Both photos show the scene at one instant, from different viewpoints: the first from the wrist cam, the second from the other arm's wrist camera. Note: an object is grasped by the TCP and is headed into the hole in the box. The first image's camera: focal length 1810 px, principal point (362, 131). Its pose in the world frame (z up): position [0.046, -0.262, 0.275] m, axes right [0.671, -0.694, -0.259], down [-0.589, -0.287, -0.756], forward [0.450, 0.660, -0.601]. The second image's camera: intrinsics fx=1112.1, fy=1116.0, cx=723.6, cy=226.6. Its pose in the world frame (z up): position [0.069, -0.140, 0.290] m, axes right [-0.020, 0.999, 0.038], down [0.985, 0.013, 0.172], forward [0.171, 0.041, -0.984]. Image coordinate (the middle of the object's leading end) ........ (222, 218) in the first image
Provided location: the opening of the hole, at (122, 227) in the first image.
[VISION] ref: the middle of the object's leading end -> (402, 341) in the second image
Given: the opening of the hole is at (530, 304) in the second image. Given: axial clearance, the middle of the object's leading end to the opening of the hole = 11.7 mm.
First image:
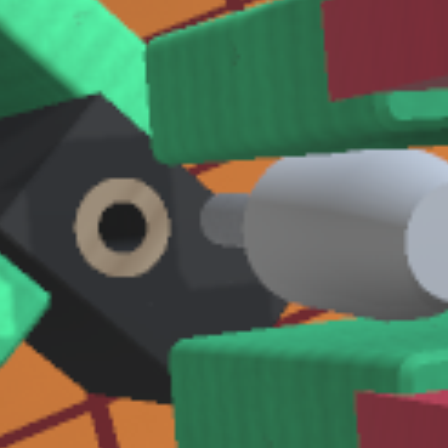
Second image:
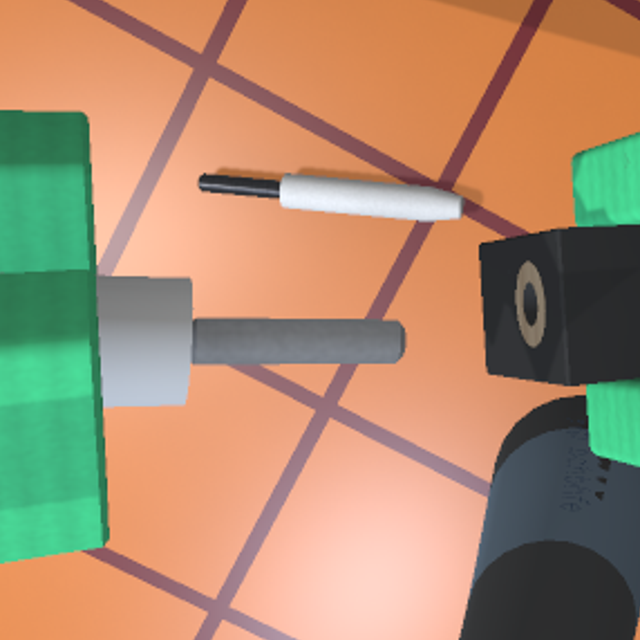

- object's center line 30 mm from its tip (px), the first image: (394, 235)
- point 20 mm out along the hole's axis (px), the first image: (225, 219)
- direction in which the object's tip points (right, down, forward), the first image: [-0.42, 0.01, 0.91]
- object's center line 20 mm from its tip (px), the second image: (160, 341)
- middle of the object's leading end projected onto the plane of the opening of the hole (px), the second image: (523, 330)
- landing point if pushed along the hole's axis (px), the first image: (163, 223)
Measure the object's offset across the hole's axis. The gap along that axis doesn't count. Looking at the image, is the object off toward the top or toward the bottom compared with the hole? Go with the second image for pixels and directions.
It's off toward the bottom of the image.
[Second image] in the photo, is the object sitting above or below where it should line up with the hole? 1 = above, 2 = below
2
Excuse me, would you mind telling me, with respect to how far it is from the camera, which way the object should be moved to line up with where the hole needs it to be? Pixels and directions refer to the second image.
Nearer the camera
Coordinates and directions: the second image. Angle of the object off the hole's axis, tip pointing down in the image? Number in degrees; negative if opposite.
5.4
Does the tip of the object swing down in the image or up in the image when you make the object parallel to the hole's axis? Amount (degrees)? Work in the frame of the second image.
up, 5.4 degrees
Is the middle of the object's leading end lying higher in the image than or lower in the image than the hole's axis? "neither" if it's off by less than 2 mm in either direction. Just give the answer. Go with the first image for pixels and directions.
neither
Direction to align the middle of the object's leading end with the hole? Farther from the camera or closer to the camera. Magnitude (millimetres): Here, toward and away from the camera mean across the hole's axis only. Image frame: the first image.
closer, 3.6 mm
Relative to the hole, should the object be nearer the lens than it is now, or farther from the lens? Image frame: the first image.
Nearer
